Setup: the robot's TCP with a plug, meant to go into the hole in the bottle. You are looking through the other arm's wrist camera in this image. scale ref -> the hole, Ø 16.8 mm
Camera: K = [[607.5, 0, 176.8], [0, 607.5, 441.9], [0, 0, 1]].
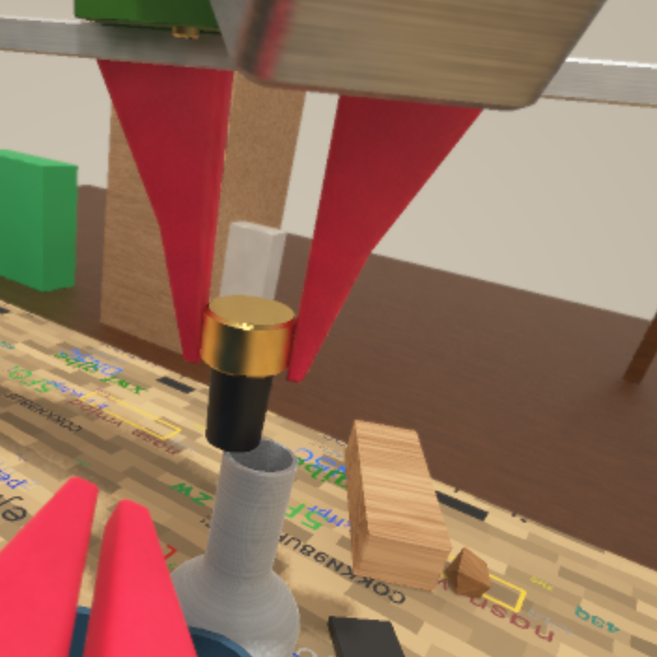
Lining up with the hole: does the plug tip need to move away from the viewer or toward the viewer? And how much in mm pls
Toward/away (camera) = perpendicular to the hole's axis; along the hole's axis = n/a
toward, 5.3 mm
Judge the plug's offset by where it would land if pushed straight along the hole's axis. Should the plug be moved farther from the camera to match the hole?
No
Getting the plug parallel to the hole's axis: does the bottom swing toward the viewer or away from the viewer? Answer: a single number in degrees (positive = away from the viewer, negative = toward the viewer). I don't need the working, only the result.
-2
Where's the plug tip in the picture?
(232, 437)
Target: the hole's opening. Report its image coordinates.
(260, 454)
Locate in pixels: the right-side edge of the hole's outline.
(292, 460)
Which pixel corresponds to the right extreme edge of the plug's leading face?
(260, 442)
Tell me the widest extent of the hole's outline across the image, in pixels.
65 px
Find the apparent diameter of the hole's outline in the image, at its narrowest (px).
31 px
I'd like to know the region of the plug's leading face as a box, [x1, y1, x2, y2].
[205, 423, 260, 452]
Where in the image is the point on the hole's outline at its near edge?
(258, 470)
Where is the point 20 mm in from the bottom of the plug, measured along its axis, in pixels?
(242, 370)
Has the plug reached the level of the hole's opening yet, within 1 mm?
yes
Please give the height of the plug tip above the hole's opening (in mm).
0.5 mm
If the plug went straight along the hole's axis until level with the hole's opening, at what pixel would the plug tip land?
(232, 439)
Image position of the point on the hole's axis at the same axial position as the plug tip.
(261, 452)
